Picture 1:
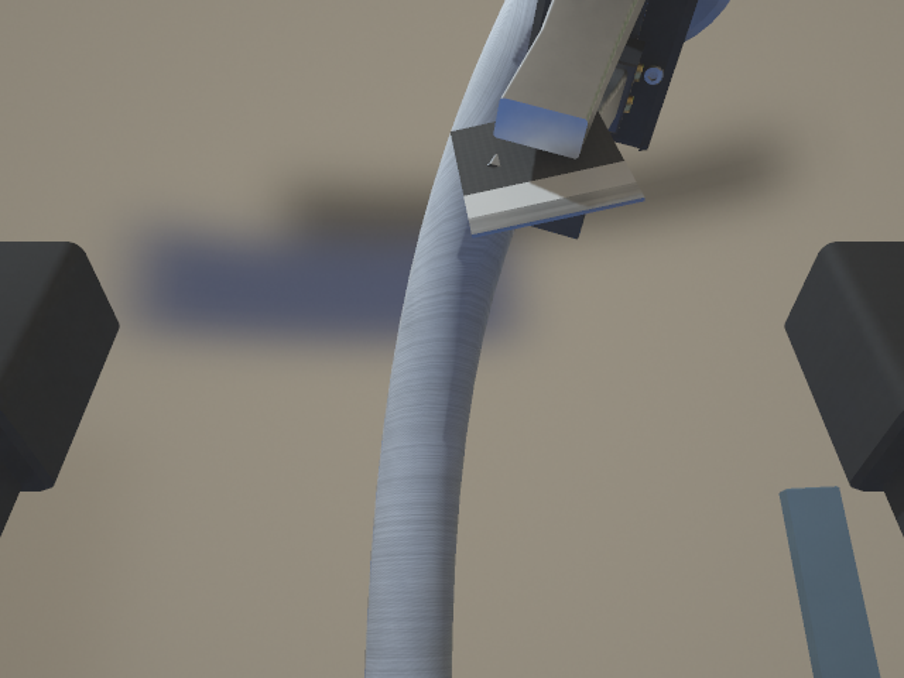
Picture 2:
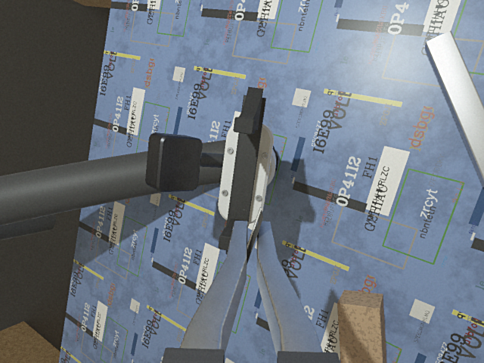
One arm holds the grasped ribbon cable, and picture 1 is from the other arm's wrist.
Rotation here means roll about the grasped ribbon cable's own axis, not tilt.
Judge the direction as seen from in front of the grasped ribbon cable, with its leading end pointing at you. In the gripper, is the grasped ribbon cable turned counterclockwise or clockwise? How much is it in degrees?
Counterclockwise, 18°
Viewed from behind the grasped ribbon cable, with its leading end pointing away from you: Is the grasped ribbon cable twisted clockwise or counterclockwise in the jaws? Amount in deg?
Clockwise, 18°
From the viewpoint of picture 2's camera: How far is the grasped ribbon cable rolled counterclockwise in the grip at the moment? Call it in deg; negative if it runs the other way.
-18
